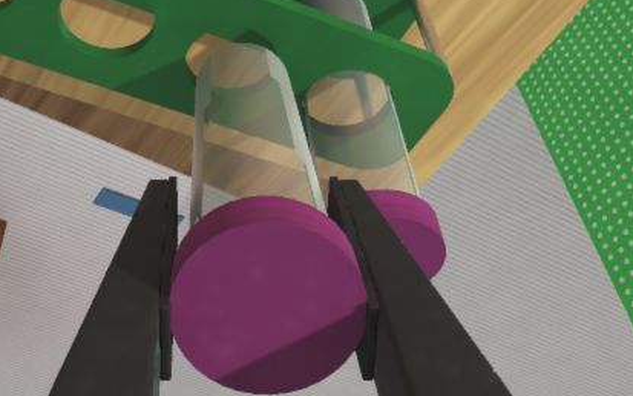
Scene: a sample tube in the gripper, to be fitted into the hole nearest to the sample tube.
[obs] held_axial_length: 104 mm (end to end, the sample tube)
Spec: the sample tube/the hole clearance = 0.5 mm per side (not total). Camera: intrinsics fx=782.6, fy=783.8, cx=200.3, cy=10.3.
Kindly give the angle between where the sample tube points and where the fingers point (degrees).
3°

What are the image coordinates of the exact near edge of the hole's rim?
(229, 27)

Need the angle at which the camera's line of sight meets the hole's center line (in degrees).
40°

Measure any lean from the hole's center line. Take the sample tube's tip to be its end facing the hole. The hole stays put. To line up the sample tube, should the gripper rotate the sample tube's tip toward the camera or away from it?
Rotate the tip 21° toward the camera.

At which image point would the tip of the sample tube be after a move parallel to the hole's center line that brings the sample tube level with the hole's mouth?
(241, 65)

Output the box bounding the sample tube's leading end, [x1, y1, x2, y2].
[200, 46, 284, 125]

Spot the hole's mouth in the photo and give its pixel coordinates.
(231, 64)

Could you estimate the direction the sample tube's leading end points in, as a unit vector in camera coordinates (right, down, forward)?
[0.01, -0.26, 0.96]

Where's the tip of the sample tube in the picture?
(242, 86)

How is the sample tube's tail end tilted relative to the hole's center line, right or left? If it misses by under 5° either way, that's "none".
none

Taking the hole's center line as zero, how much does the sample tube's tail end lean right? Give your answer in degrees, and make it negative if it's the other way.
1

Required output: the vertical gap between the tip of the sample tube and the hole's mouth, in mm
9.6 mm

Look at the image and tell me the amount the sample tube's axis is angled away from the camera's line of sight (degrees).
21°

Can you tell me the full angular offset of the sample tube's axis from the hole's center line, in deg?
21°
